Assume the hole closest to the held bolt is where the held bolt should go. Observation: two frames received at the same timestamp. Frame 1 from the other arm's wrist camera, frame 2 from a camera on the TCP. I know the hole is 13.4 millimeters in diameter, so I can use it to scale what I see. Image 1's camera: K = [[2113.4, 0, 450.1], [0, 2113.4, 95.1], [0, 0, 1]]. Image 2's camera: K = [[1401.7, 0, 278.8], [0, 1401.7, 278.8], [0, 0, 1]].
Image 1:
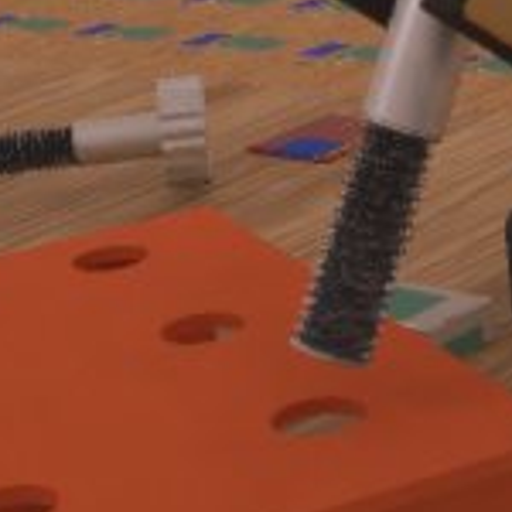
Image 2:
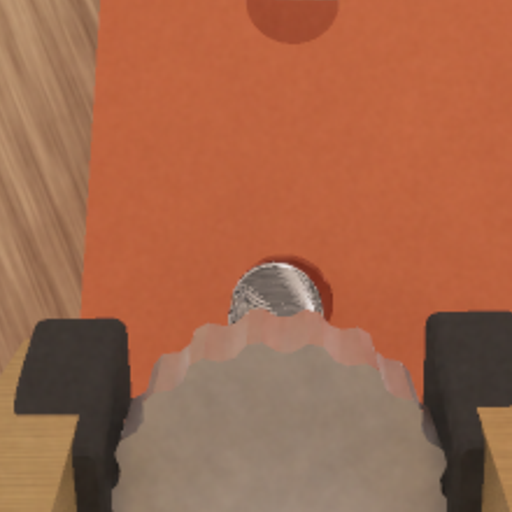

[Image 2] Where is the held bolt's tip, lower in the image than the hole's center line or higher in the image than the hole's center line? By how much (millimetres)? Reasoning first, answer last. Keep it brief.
Leading end at x=275, y=305, hole at x=283, y=302
Gap along the axis ≈ 8.5 mm
Pushed straight in, it lands at x=275, y=318
Its miss has a component of 16.7 px toward the bottom of the picture
Scale that way ≈ 7.25 px/mm
Offset = 16.7 / 7.25 = 2.3 mm
Answer: Lower, 2.3 mm

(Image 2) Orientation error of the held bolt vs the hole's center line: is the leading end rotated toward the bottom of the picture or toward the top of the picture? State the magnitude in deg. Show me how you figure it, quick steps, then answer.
Leading end at x=275, y=305
50 mm back along its center line: x=278, y=440
If it were straight, that would be at x=277, y=196
The difference has a component of 232.7 px toward the bottom of the picture
At about 10.4 px/mm, that's 232.7 / 10.4 = 22.4 mm
Its top leans asin(22.4 / 50) = 27° that way, so its leading end points toward the top of the picture
Answer: Up, 27 degrees
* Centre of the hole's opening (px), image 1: x=318, y=416
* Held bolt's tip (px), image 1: x=330, y=356
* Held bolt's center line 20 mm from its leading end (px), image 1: x=374, y=216
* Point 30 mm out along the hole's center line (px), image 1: x=293, y=208
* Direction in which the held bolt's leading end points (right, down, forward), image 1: [-0.30, 0.95, 0.02]
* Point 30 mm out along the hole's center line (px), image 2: x=286, y=247
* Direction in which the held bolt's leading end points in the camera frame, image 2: [-0.01, -0.24, 0.97]
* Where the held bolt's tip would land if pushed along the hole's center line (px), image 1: x=337, y=414

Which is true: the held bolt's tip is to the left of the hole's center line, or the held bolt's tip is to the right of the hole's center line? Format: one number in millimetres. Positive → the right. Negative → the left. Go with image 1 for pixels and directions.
2.6

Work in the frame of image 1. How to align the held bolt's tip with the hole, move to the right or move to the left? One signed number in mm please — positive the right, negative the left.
-2.6
